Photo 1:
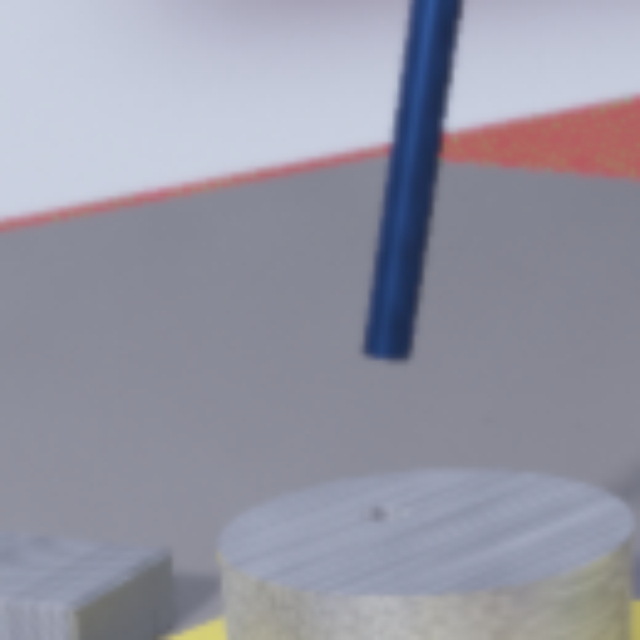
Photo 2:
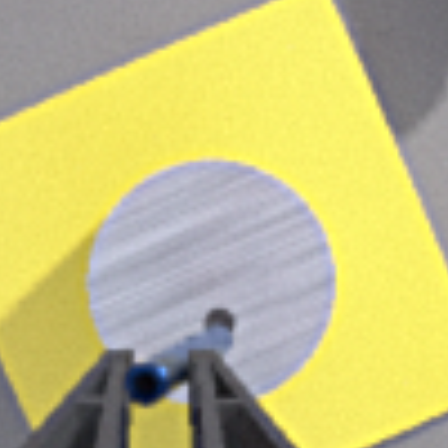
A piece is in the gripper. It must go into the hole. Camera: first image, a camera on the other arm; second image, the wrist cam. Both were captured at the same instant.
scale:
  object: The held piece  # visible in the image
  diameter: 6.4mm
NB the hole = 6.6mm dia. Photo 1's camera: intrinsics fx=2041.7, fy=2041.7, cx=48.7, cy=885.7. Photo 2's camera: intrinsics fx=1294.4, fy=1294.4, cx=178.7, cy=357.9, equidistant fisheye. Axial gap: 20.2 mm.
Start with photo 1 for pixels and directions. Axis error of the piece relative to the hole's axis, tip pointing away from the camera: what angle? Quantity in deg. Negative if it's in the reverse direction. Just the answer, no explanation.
-2

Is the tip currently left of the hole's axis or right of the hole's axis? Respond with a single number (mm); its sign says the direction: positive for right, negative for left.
0.8

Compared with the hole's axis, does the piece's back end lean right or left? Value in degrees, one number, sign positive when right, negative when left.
10

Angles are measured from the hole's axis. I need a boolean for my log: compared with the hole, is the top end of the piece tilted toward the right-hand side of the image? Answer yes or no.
yes

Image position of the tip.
(386, 355)

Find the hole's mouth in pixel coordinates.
(385, 513)

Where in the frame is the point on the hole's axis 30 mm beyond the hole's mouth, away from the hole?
(377, 281)

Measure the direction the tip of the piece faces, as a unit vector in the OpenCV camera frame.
[-0.07, 0.90, 0.44]

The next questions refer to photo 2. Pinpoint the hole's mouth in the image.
(219, 323)

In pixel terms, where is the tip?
(216, 341)

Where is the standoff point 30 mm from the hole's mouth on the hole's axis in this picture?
(226, 339)

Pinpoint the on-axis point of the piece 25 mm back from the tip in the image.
(197, 352)

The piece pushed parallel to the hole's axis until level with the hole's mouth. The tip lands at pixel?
(213, 330)

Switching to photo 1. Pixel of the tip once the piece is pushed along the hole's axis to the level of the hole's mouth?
(391, 508)

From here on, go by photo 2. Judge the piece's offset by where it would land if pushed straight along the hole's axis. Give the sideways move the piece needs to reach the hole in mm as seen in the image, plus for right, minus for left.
+1.5 mm
